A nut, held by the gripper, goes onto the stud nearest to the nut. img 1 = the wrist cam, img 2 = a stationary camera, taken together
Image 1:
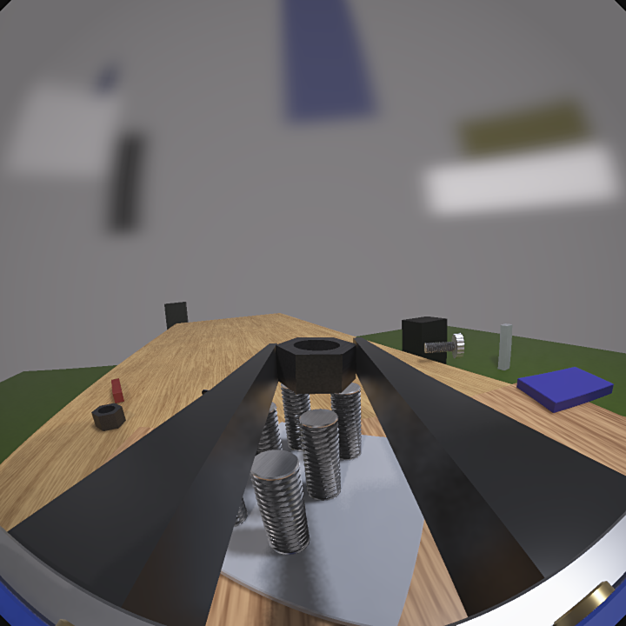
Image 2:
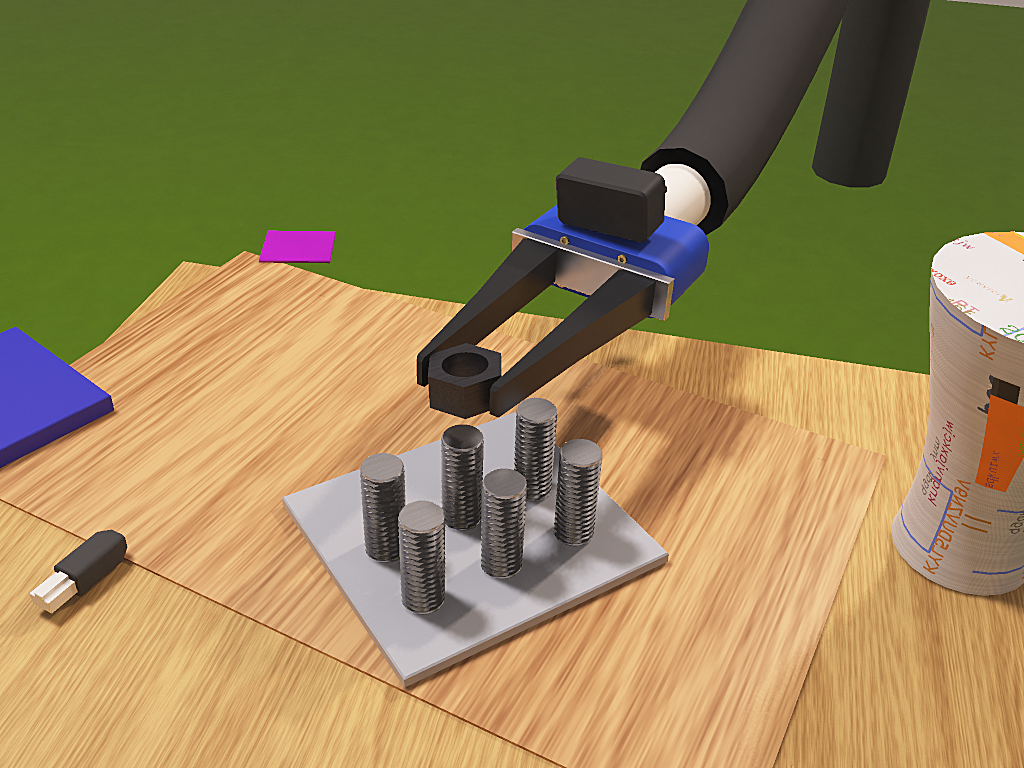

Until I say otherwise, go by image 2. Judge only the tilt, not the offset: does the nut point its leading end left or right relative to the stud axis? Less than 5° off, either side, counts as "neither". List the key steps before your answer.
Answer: Leading end at (466, 396)
10 mm back along its center line: (465, 377)
If it were straight, that would be at (466, 378)
The difference has a component of 1.1 px left
At about 2.24 px/mm, that's 1.1 / 2.24 = 0.5 mm
Its back end leans asin(0.5 / 10) = 3° that way, so its leading end points right
=> neither

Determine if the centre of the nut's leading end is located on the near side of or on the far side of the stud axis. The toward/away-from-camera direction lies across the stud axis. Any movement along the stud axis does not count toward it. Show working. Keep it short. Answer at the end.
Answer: Image 2: leading end at (466, 396), stud at (462, 436)
Image 1: leading end at (316, 380), stud at (318, 416)
Let g be the gap along the axis, d the offset away from image 2's camera, and s the offset to the right in image 2
s ≈ 1.6 mm
In image 2 it looks 18.2 mm out along the axis: 0.78 g + 0.63 d = 18.2
In image 1 it looks 16.9 mm out along the axis: 0.89 g - 0.39 d - 0.25 s = 16.9
Solving: g = 20.8 mm, d = 3.1 mm
=> far side

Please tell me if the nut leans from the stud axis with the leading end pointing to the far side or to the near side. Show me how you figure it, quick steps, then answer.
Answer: If it were straight, the nut would be seen about 53° from end-on
It's seen about 56° from end-on
Its back end leans 56 - 53 = 3° to the far side, so its leading end points to the near side
=> near side
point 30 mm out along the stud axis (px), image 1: (314, 359)
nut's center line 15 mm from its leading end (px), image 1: (316, 349)
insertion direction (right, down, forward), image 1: [0.07, 0.99, 0.10]
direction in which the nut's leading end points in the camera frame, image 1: [0.00, 0.99, 0.12]
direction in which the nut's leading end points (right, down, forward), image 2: [0.02, 0.84, 0.54]
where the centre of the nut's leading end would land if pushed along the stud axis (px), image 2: (466, 432)
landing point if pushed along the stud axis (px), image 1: (319, 419)

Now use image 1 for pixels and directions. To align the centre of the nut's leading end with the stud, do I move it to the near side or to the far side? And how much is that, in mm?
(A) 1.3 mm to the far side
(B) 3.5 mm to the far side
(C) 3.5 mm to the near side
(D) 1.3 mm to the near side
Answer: B
